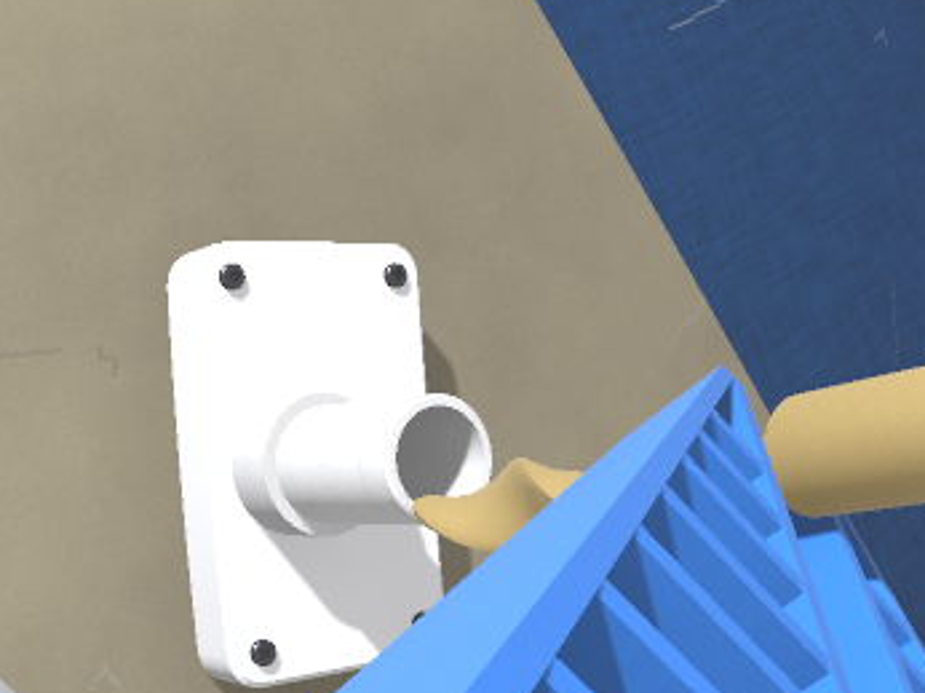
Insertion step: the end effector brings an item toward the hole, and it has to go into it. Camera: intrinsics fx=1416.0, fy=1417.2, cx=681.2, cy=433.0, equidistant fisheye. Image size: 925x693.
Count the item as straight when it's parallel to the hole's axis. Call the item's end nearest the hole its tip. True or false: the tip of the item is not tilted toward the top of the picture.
True
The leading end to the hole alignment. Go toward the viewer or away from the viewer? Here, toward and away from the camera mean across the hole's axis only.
away
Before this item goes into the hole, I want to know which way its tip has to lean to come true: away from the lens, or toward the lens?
Toward the lens
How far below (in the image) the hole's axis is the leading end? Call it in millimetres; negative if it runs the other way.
7.5
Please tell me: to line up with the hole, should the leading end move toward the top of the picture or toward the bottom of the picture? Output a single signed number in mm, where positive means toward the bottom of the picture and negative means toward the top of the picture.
-7.5
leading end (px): [450, 517]
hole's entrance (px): [441, 459]
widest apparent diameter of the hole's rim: 108 px
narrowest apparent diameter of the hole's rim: 88 px
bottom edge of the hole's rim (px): [442, 513]
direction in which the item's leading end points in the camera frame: [-0.63, 0.13, 0.77]
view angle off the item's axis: 30.1°
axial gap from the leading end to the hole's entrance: 6.1 mm
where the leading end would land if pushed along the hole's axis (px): [423, 517]
